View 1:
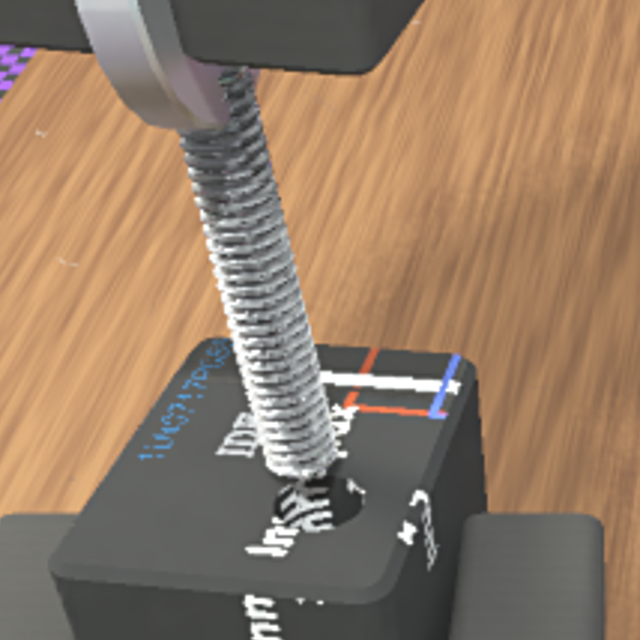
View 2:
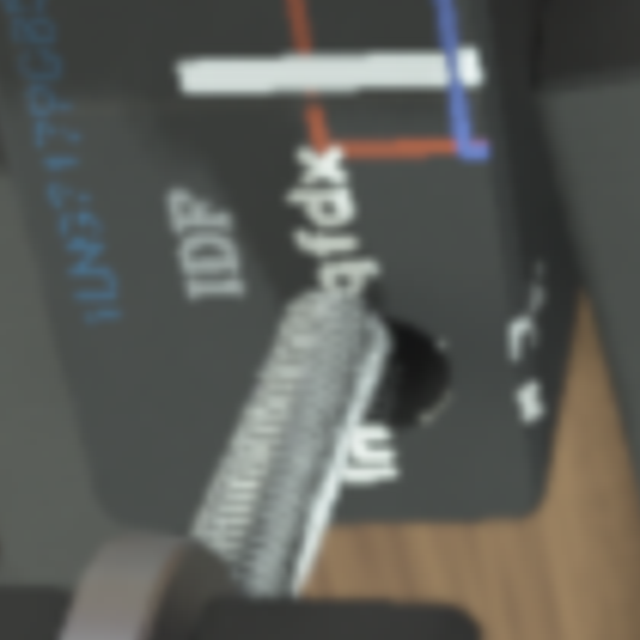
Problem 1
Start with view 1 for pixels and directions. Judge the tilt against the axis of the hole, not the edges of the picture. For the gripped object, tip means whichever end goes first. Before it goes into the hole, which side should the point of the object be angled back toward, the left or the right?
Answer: It should be angled back toward the left.

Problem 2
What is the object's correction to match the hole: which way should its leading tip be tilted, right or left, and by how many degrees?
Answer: Left, 3 degrees

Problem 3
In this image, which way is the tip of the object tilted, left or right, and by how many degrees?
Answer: Right, 3 degrees

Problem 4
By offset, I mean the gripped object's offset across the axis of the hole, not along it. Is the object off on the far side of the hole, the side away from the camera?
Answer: Yes

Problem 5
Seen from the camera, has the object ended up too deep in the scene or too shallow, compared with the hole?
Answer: Too deep
